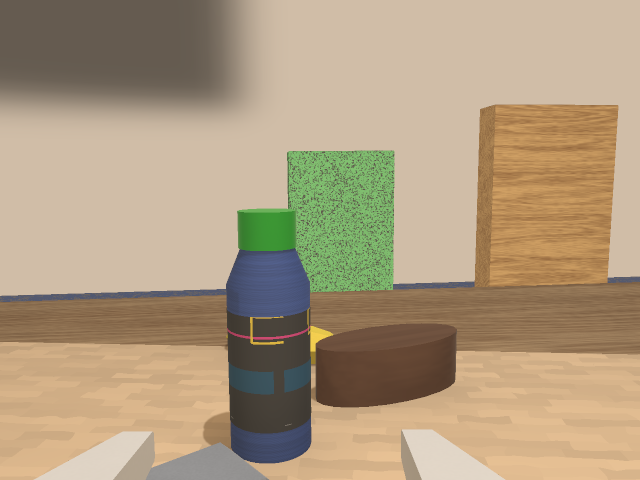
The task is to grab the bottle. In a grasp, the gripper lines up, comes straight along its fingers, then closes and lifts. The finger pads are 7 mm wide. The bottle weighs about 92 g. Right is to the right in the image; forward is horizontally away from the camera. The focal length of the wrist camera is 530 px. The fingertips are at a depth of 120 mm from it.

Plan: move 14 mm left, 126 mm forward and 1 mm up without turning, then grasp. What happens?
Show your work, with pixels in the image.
Open fingertips: [208, 303] and [329, 302]
Their height above the table: 75 mm
Way in: clear.
The fingers overlap it by 7 mm from their tips.
They meet a corner or a slope.
That's too steep for friction to hold.
Answer: It slips out as the fingers close.

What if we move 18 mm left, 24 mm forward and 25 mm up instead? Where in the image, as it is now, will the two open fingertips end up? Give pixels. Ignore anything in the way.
[109, 311] and [320, 309]

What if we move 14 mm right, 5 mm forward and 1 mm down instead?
[219, 435] and [455, 433]
